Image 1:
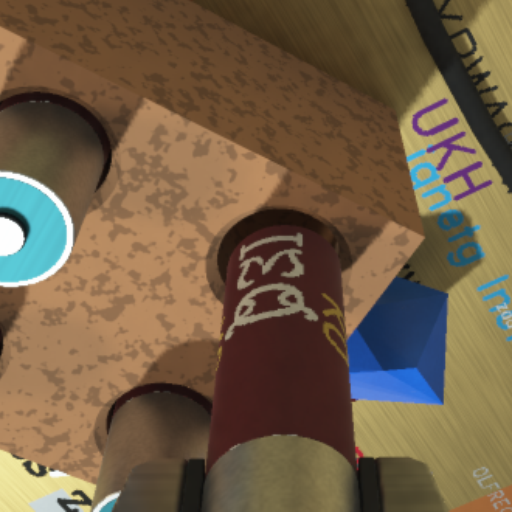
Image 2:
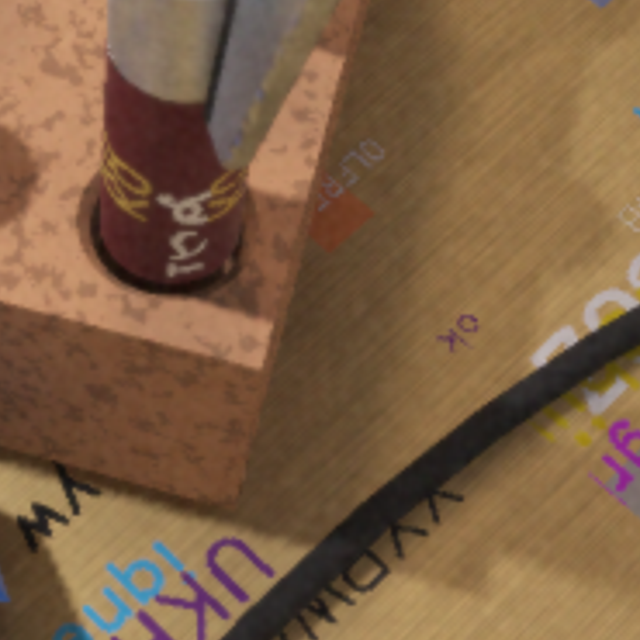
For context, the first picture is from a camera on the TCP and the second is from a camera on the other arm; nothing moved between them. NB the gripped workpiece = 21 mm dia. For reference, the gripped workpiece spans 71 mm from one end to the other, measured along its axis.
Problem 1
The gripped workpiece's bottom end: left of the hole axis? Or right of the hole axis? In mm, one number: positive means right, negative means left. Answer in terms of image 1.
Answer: 1.0
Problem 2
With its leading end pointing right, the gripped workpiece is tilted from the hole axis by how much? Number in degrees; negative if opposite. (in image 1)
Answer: 0
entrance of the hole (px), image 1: [279, 267]
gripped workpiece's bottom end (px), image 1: [284, 271]
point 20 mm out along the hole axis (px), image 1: [277, 343]
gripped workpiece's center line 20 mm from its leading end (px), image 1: [283, 348]
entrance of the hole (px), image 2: [167, 221]
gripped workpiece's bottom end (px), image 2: [169, 222]
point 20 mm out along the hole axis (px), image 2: [174, 149]
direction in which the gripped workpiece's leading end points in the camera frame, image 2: [0.03, 0.55, 0.84]
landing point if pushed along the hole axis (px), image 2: [169, 226]
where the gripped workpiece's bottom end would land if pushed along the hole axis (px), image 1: [284, 267]
